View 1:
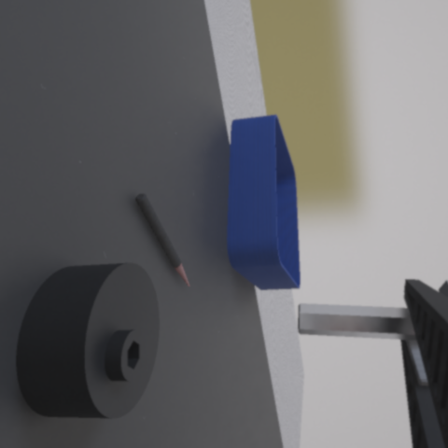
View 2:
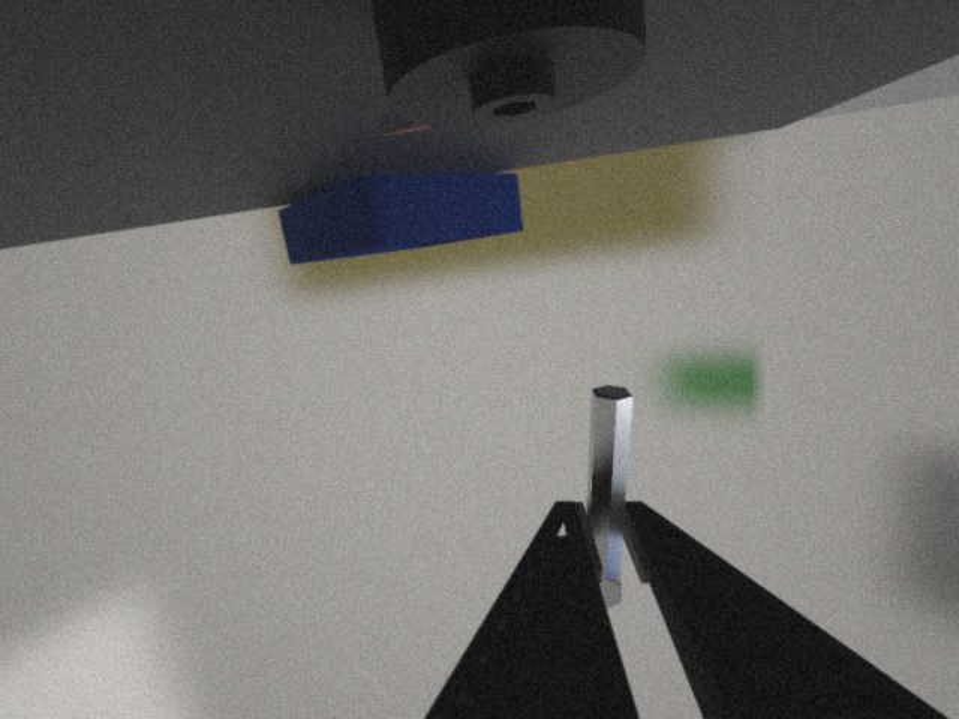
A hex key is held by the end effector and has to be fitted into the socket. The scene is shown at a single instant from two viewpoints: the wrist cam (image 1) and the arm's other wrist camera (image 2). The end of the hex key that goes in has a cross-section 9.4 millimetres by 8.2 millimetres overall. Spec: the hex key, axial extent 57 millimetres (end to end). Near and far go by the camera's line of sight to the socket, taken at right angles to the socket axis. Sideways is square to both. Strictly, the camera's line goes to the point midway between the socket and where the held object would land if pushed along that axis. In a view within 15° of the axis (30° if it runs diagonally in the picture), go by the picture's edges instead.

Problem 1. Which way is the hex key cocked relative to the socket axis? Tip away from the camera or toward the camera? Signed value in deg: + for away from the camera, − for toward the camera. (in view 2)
-1

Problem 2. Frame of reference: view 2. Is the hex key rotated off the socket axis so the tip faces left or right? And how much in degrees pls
right, 7°
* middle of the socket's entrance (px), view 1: (133, 354)
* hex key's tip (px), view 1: (298, 318)
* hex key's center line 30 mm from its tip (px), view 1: (395, 323)
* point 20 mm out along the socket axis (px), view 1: (186, 354)
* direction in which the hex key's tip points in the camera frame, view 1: [-0.99, 0.00, 0.12]
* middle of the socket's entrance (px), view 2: (514, 109)
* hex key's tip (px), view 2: (611, 390)
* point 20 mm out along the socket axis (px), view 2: (525, 212)
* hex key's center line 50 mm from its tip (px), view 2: (601, 572)
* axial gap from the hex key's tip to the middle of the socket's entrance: 6.16 cm
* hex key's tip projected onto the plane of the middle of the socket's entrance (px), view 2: (590, 94)
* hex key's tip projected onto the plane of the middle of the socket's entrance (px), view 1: (121, 323)
